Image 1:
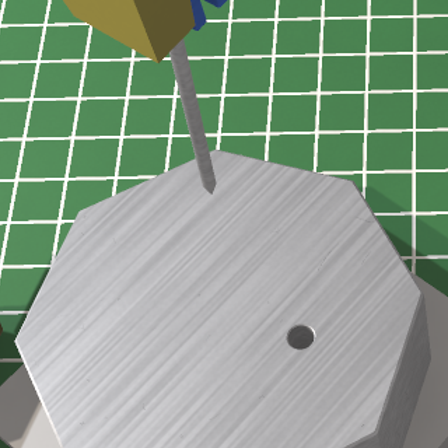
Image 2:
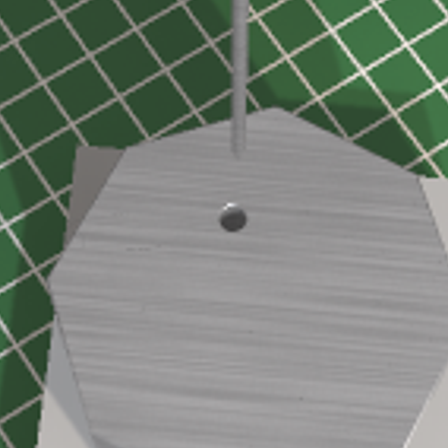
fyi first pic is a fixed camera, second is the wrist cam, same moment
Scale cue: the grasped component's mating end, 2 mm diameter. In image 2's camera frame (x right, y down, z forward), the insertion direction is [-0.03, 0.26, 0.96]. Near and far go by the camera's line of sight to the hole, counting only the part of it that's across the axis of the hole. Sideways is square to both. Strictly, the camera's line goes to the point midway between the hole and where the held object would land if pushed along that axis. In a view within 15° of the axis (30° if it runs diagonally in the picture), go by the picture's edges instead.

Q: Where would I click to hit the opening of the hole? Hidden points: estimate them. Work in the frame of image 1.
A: [300, 336]
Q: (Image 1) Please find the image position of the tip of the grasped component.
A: [211, 193]
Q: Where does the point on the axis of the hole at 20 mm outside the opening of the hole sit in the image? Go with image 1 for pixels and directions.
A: [282, 282]
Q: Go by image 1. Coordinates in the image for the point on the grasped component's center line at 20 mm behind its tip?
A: [194, 120]
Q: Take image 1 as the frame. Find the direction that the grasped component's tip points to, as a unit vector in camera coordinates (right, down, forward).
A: [-0.10, 0.37, 0.93]
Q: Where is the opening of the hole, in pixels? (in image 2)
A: [232, 218]
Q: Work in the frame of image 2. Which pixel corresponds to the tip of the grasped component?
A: [238, 159]
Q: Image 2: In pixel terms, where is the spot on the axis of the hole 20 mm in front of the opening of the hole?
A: [233, 167]
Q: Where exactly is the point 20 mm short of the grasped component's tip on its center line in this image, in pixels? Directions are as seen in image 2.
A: [239, 73]
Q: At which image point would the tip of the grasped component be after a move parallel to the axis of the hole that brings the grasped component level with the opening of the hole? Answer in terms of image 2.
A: [236, 263]
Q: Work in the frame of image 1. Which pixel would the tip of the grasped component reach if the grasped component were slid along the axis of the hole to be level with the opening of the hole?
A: [260, 317]
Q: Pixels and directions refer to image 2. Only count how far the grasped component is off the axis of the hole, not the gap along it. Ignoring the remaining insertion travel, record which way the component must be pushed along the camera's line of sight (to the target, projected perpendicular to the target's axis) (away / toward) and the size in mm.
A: Away, 8.4 mm
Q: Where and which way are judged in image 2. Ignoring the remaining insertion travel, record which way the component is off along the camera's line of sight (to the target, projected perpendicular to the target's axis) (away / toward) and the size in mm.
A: Toward, 8.4 mm
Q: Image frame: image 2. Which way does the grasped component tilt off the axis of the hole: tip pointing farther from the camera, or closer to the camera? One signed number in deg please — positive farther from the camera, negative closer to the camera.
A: -7.6
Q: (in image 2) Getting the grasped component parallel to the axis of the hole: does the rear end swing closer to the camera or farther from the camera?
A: closer
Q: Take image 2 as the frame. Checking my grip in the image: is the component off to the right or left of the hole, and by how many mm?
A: Right, 0.7 mm
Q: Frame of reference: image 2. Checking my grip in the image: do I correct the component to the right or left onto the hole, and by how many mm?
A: Left, 0.7 mm
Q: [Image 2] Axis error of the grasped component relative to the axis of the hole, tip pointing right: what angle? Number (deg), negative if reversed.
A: -0.2
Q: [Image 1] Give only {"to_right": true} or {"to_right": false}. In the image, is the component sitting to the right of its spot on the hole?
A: {"to_right": false}
